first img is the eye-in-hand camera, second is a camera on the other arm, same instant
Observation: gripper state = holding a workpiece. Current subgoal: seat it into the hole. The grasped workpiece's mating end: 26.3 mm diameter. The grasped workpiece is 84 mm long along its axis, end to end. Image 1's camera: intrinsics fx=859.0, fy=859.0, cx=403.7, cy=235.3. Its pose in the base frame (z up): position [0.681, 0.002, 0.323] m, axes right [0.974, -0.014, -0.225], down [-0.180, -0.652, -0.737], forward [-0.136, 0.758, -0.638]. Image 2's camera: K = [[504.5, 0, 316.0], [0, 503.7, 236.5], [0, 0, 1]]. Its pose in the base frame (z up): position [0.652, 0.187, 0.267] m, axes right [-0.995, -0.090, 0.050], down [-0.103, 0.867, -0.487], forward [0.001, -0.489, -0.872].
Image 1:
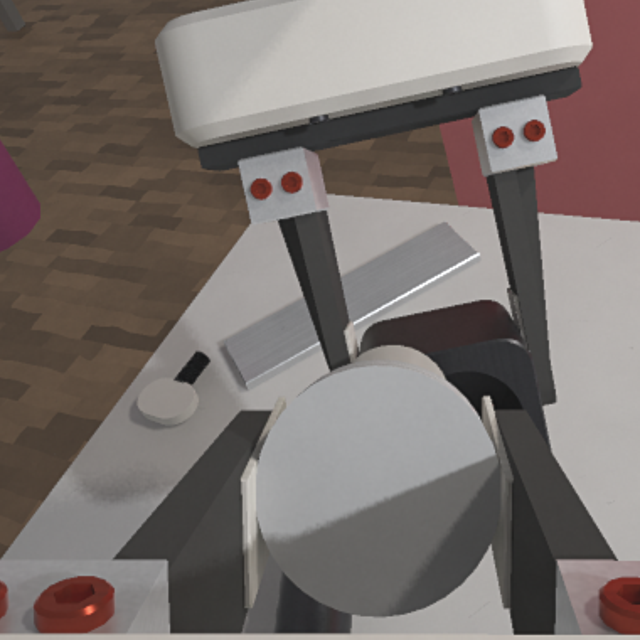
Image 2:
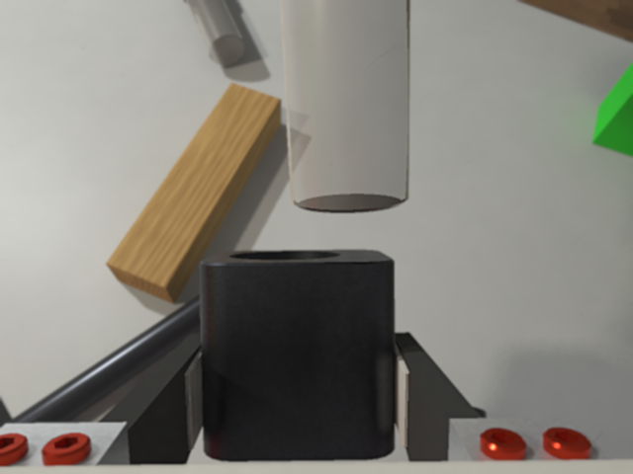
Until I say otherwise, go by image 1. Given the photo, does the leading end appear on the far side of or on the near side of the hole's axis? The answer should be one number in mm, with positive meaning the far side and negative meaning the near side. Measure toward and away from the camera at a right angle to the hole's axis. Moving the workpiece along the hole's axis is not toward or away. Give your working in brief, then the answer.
Image 1: leading end at [392, 403], hole at [467, 427]
Image 2: leading end at [349, 202], hole at [285, 255]
Let g be the gap along the axis, d the offset away from image 1's camera, and s the offset to the right in image 1
s ≈ -16.9 mm
In image 1 it looks -8.5 mm out along the axis: 0.36 g + 0.93 d + 0.1 s = -8.5
In image 2 it looks 11.6 mm out along the axis: 1.0 g + 0.08 d + 0.01 s = 11.6
Solving: g = 12.7 mm, d = -12.3 mm
Answer: -12.3
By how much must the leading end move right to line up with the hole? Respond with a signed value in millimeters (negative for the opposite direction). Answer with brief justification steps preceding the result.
Leading end at [392, 403], hole at [467, 427]
Gap along the axis ≈ 12.9 mm
Pushed straight in, it lands at [393, 385]
Its miss has a component of 70.0 px left
Scale that way ≈ 4.14 px/mm
Offset = 70.0 / 4.14 = 16.9 mm
Answer: 16.9
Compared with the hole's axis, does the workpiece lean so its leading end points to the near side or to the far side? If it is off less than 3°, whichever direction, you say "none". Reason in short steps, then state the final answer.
If it were straight, the workpiece would be seen about 19° from end-on
It's seen about 8° from end-on
Its rear end leans 19 - 8 = 11° to the near side, so its leading end points to the far side
Answer: Far side
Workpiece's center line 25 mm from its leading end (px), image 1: [390, 420]
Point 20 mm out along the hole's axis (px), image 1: [474, 461]
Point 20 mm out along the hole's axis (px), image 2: [284, 176]
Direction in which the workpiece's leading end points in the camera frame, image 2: [0.04, 0.97, 0.25]
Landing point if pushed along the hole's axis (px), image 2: [349, 259]
